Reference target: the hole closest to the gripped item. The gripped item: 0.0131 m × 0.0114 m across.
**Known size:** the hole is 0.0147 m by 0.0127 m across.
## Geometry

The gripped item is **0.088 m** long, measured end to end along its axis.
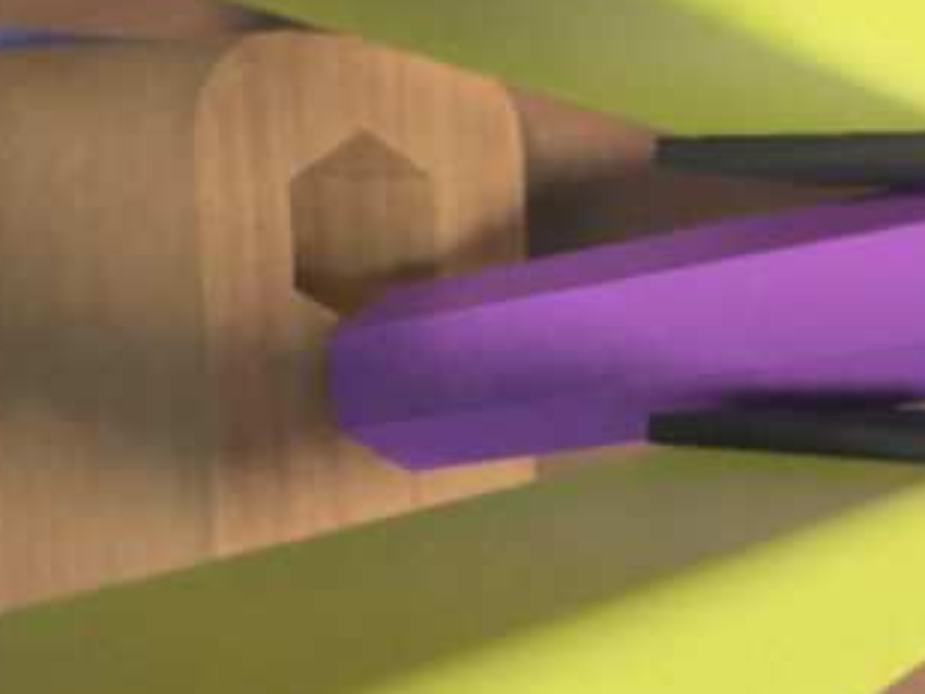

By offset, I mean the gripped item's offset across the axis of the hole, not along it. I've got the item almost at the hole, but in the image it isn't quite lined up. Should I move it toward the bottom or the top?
top
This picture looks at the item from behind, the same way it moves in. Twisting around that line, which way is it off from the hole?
Clockwise.
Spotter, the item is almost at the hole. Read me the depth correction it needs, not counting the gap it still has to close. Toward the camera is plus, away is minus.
+0.9 mm
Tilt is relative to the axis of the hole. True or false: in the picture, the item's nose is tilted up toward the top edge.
False
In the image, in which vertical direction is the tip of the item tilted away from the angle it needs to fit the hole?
Down
